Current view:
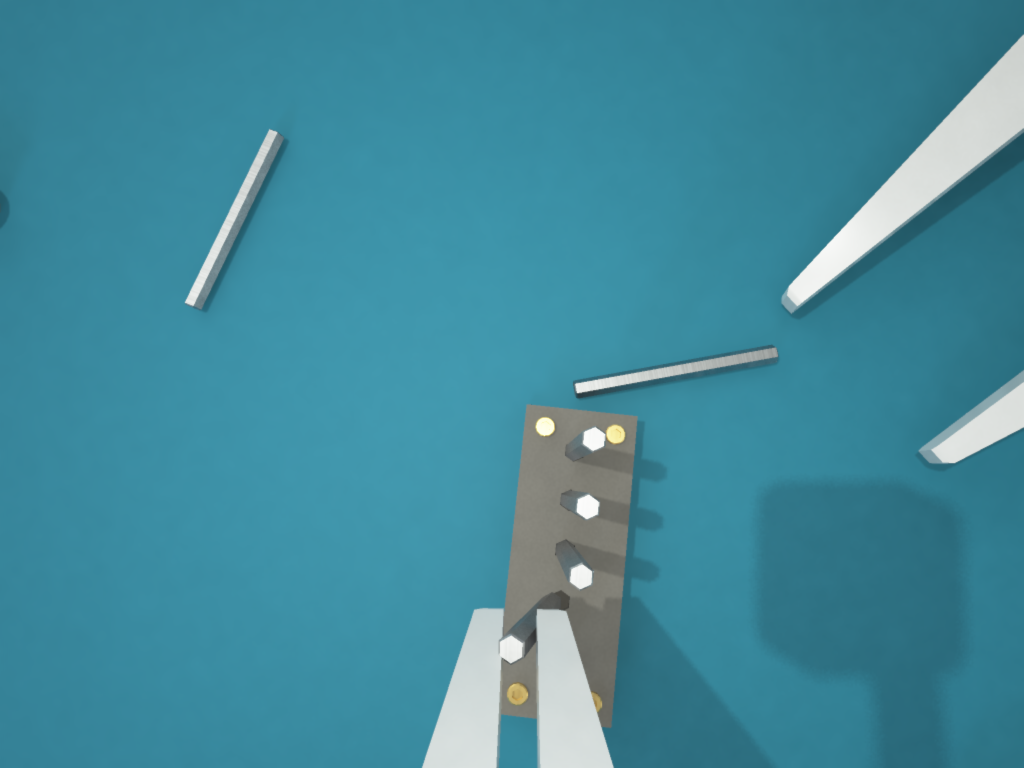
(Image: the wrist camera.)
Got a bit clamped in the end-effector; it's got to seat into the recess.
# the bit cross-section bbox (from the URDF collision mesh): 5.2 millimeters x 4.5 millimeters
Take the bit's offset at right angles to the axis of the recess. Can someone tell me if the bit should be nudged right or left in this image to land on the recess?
It should be nudged right.
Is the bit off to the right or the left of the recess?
It's off to the left.
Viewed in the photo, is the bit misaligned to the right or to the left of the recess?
Left
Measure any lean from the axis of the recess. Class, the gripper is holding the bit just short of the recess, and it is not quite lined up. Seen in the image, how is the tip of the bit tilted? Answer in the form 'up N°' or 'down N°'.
down 2°
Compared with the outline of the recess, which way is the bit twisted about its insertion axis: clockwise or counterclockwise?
It's twisted counterclockwise.
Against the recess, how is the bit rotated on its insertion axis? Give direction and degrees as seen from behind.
Anticlockwise 5°
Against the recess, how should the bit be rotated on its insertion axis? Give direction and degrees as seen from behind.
Clockwise 5°
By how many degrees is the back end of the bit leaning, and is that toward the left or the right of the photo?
9°, toward the left.
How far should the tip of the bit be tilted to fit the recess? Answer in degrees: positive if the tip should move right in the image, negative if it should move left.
-9°
